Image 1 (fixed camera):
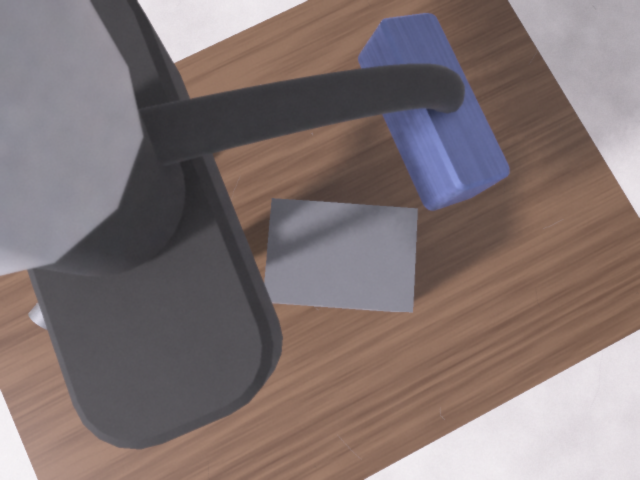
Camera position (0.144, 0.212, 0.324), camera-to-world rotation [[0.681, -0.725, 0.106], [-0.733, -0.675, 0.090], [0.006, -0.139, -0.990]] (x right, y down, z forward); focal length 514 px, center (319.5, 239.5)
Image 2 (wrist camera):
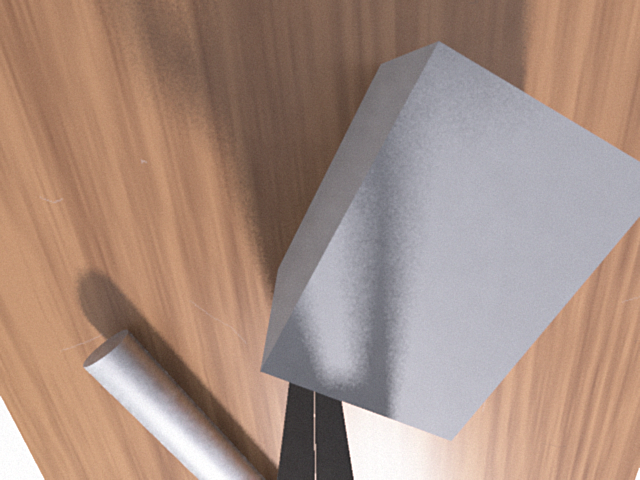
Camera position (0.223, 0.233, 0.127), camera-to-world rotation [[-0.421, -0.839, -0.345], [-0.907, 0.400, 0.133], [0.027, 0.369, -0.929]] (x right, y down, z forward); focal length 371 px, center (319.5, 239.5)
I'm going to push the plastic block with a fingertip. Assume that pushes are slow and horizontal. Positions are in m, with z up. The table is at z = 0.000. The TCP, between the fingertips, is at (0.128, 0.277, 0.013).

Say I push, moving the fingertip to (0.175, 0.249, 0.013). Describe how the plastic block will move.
It slides, and turns clockwise by about 10° (seen from above).
